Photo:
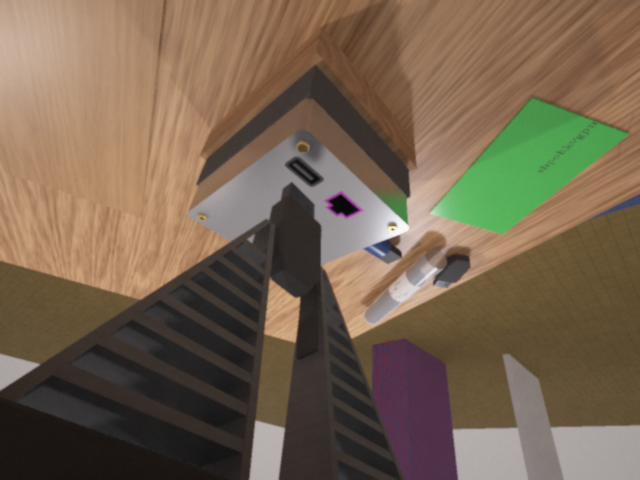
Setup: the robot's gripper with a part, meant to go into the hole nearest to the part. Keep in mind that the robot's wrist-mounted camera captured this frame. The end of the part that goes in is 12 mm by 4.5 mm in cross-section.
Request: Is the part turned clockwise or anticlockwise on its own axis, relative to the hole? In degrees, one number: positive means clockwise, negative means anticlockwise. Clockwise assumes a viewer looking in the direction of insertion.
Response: 2
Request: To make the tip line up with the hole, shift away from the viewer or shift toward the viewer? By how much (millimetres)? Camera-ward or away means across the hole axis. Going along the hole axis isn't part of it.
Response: 1.1 mm toward
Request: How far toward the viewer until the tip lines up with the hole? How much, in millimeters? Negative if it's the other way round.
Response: 1.1
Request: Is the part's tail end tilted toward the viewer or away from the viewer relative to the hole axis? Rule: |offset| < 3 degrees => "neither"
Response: Toward
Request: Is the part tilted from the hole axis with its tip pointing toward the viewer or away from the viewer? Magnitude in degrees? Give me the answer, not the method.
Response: 15 degrees away
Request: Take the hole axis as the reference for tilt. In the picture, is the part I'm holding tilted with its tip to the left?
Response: Yes
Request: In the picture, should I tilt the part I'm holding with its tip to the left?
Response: No
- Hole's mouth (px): (304, 172)
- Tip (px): (299, 196)
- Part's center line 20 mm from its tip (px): (295, 232)
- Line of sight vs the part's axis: 33 degrees
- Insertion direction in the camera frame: [0.10, -0.81, 0.58]
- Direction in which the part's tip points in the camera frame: [0.01, -0.64, 0.77]
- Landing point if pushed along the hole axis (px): (303, 174)
